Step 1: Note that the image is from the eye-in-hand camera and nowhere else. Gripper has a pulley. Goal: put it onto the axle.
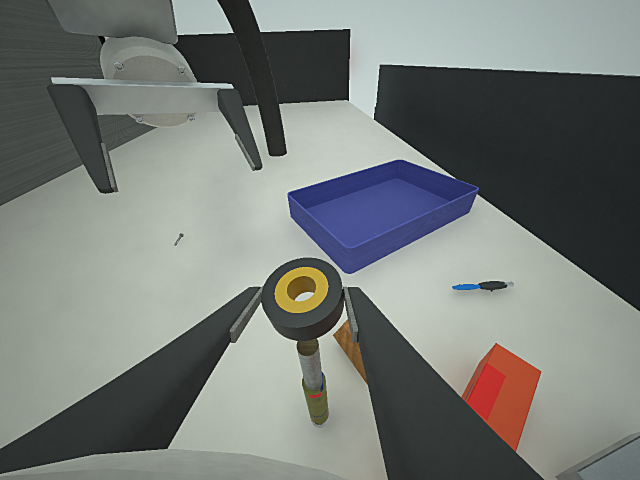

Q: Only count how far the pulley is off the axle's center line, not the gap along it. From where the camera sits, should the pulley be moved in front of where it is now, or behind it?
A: in front
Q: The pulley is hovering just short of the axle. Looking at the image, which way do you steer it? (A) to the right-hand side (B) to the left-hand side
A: B
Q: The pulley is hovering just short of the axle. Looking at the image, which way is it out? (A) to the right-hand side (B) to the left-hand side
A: A
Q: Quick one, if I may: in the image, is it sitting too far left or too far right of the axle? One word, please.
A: right
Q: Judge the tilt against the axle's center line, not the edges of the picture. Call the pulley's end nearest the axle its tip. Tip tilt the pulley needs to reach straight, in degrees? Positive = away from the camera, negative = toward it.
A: -4°
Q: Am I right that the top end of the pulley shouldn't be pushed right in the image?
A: No
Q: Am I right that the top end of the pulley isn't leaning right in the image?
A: Yes
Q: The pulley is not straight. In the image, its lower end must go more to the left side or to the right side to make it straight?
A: left
